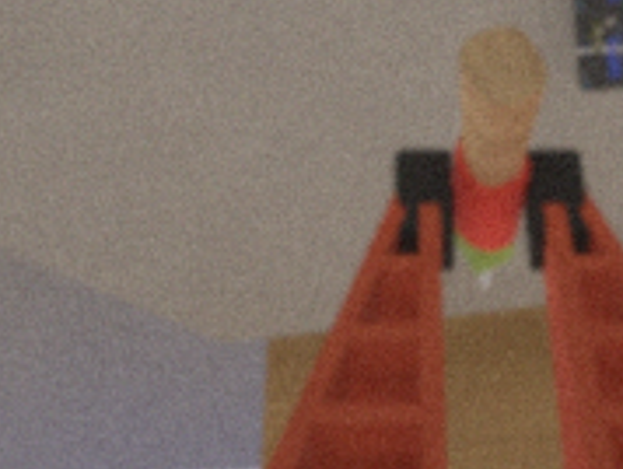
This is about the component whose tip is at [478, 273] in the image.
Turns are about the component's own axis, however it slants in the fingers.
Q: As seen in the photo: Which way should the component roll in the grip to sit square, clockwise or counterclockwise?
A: clockwise

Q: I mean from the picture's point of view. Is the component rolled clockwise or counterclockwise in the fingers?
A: counterclockwise
